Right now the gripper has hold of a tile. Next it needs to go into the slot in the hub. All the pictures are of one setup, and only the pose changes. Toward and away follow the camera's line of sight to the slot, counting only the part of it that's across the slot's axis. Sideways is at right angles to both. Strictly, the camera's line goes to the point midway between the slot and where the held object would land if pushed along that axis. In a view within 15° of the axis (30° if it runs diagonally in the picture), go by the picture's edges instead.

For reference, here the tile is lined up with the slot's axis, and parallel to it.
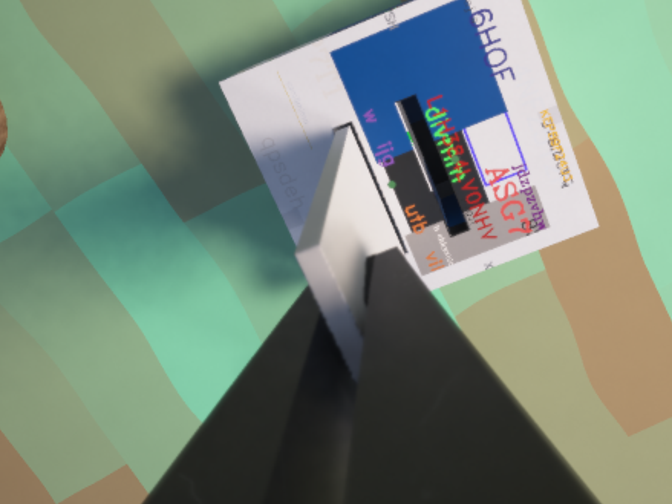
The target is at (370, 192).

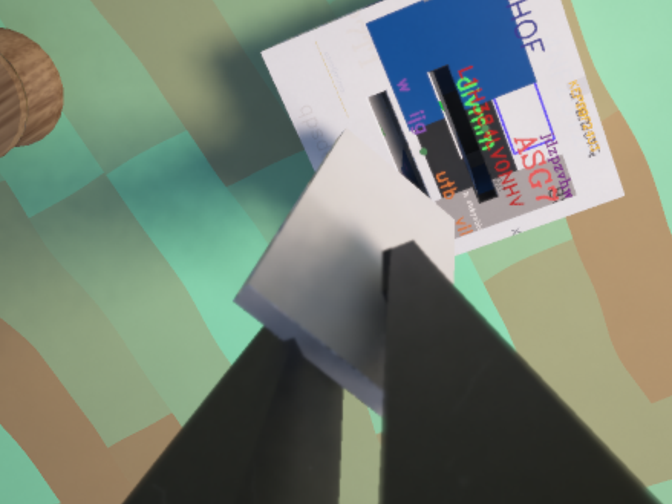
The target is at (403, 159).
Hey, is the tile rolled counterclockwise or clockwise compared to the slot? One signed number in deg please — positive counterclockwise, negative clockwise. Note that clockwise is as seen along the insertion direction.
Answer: +27
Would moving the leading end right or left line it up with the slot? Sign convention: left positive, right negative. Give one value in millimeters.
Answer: -1.2
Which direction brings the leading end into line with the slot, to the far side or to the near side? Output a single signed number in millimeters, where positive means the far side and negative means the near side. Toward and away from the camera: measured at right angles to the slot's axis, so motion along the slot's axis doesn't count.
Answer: -2.4
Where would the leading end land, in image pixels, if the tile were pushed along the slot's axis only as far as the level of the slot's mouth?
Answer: (398, 167)

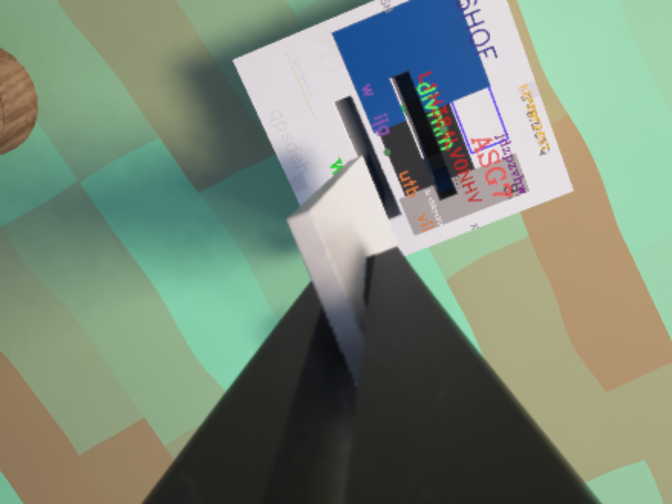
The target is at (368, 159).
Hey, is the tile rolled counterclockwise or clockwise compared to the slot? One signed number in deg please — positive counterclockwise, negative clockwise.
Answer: 0
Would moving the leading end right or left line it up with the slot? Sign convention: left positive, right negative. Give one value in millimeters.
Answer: +4.3
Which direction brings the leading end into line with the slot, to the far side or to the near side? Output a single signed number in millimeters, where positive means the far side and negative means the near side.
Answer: -11.2
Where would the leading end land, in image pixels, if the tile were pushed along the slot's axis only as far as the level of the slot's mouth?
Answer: (382, 198)

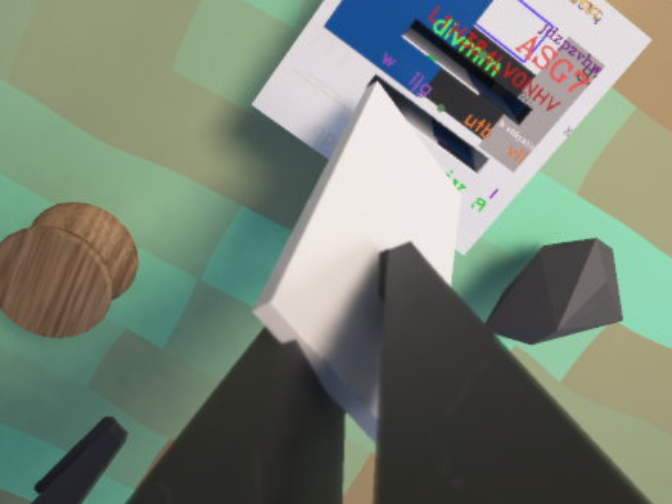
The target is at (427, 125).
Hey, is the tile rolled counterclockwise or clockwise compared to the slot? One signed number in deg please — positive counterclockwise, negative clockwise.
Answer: -18
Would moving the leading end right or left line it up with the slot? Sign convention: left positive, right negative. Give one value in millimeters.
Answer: -3.2
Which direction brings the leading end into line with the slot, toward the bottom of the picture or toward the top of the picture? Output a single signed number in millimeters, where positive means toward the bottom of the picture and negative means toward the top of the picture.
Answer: -1.5
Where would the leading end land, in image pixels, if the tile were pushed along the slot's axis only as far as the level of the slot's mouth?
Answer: (414, 130)

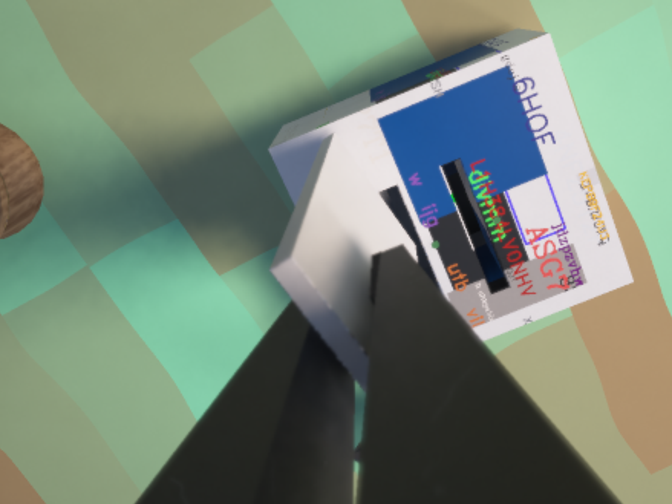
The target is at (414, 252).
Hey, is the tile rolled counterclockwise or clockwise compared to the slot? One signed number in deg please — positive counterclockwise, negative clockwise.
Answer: +12
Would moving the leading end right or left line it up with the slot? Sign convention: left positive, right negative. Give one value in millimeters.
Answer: -9.0
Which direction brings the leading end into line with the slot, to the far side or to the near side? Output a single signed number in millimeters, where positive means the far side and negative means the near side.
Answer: +17.8
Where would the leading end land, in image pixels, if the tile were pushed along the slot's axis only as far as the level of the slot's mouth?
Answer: (370, 193)

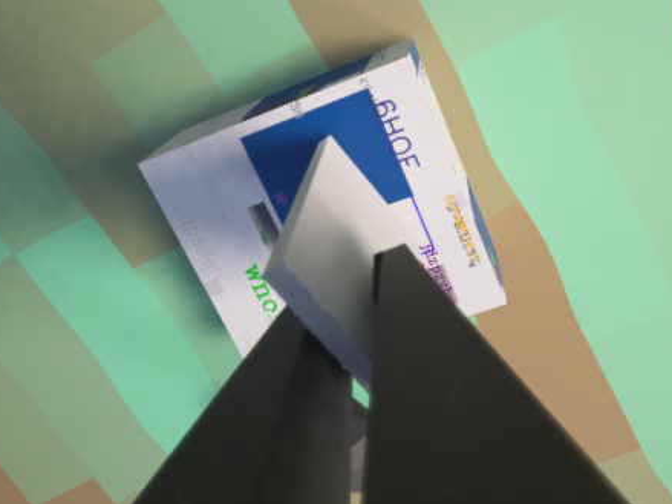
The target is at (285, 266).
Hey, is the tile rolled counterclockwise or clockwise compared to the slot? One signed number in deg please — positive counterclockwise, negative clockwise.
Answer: +16
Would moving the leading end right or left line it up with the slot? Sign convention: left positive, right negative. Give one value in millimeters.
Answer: +14.1
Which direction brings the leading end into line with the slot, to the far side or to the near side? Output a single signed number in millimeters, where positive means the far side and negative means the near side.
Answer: +27.9
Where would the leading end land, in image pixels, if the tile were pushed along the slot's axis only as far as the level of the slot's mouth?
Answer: (369, 192)

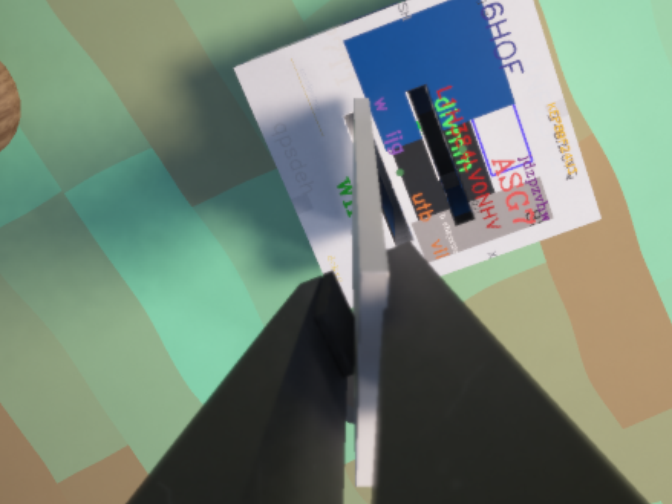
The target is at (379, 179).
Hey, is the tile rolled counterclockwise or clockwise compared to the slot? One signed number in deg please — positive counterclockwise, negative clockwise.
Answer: -23
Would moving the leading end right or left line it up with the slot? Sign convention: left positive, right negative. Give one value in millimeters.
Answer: -4.8
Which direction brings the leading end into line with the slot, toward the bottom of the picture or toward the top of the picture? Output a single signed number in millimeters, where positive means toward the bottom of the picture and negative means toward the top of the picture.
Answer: +4.7
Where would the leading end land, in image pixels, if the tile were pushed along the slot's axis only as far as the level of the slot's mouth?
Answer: (360, 162)

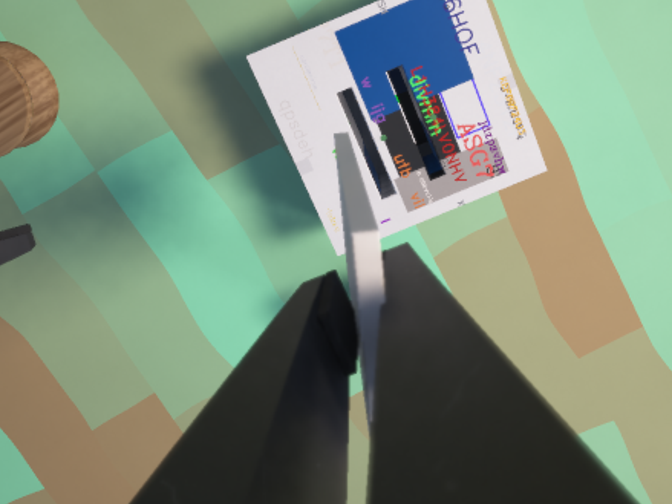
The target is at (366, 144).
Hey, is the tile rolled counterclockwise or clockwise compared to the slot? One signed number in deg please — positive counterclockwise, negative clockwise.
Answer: -18
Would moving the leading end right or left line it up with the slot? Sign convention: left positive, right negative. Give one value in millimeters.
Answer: -6.0
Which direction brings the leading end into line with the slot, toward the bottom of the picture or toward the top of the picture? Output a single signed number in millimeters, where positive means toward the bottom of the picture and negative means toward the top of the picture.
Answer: -5.7
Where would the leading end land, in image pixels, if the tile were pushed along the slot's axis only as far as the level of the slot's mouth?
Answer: (348, 162)
